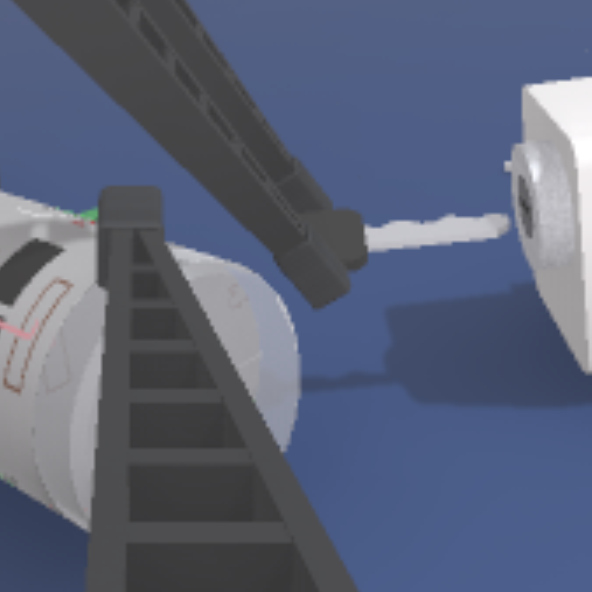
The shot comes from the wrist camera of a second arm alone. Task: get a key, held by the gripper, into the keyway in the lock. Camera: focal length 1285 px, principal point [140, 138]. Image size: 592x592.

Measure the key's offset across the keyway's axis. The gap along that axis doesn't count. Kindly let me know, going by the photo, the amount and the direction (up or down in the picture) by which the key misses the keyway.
Down, 3 mm
